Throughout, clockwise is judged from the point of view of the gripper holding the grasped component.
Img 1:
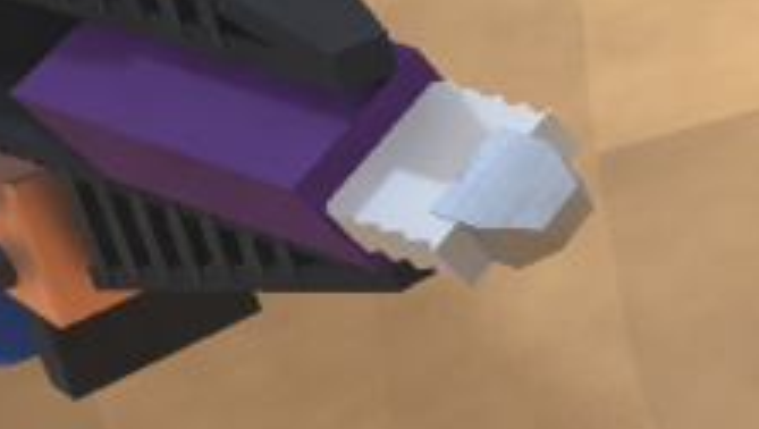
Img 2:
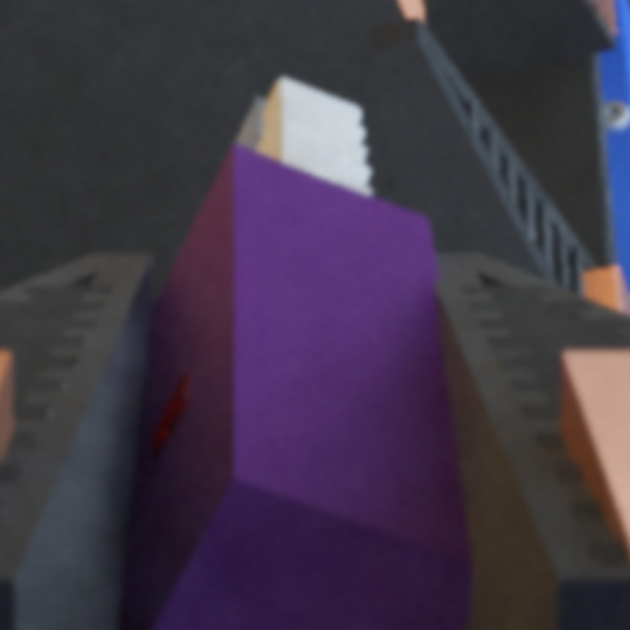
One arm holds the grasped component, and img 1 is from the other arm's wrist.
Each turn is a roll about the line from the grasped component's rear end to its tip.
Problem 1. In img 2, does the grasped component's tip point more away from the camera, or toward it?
away
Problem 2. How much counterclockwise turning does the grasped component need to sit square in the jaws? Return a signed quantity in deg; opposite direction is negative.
24
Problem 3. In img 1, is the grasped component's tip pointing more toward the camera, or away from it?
toward
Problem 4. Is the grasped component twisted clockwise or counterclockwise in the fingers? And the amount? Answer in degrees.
clockwise, 24°
